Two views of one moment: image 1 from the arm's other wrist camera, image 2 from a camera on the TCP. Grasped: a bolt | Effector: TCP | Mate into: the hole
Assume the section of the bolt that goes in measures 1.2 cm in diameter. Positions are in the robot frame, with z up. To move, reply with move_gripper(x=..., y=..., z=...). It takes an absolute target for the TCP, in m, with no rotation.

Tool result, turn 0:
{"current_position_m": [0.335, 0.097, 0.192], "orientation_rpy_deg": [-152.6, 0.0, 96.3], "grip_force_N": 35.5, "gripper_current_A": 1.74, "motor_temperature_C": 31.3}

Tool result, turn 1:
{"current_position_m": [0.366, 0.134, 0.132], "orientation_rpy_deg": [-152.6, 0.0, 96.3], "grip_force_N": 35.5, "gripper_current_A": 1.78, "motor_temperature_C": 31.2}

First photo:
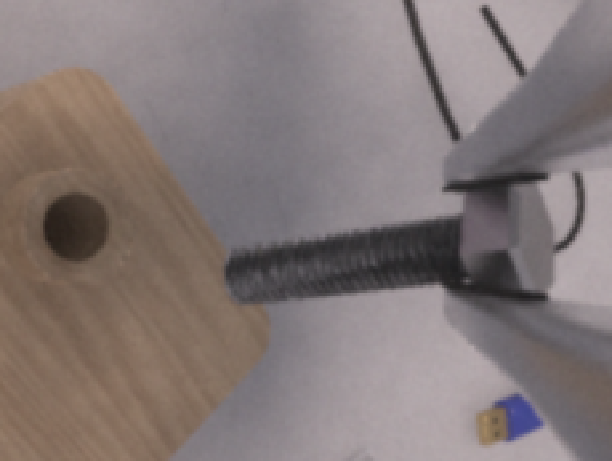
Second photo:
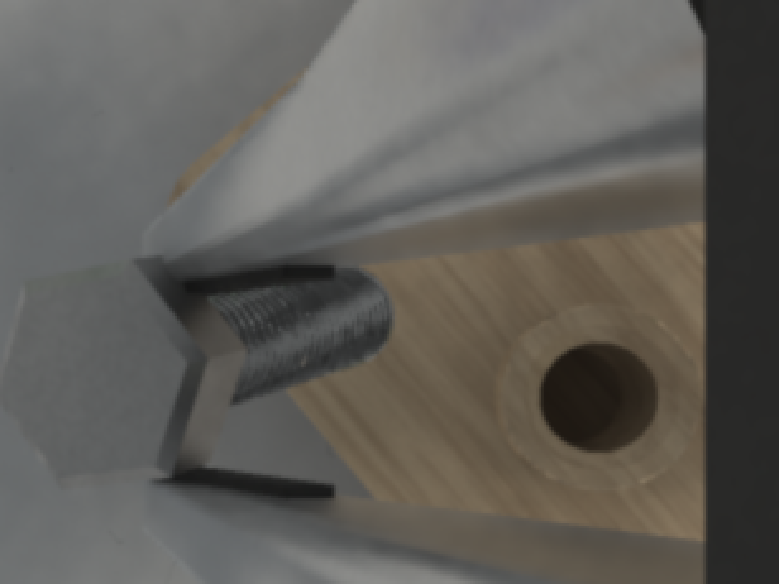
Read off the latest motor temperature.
31.2 C
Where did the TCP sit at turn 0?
[0.335, 0.097, 0.192]
